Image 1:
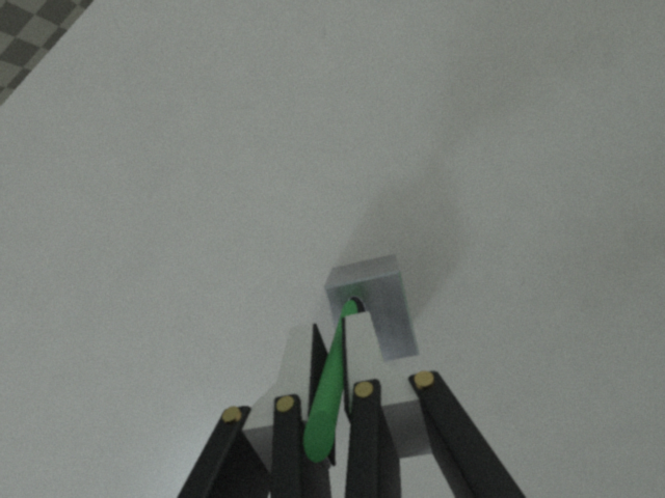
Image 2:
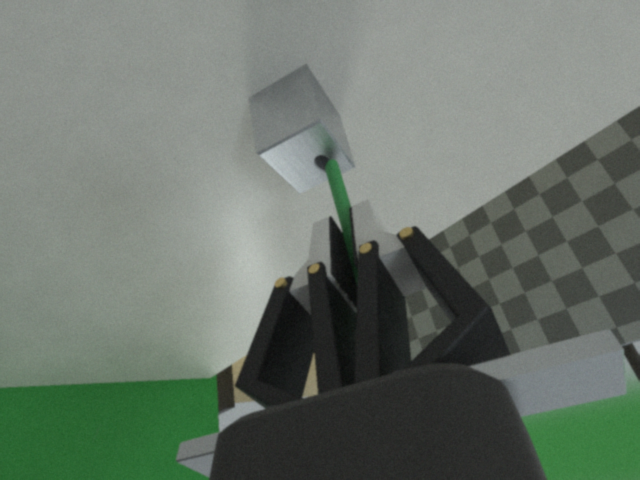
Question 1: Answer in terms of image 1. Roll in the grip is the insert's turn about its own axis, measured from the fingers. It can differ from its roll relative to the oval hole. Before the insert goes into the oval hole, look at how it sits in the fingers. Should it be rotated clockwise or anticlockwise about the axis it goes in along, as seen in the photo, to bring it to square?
It should be rotated anticlockwise.
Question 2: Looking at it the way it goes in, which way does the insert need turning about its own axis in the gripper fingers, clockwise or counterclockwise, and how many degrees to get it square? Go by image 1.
23.8° counterclockwise
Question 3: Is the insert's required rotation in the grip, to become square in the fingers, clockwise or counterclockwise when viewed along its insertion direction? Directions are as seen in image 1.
Counterclockwise
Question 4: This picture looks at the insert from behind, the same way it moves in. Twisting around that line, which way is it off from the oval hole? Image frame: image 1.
Clockwise.
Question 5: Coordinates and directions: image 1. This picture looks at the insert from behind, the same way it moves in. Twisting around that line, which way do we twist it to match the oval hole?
Counterclockwise.
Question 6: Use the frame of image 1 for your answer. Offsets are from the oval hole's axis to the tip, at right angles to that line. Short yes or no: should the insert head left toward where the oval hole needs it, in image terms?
No
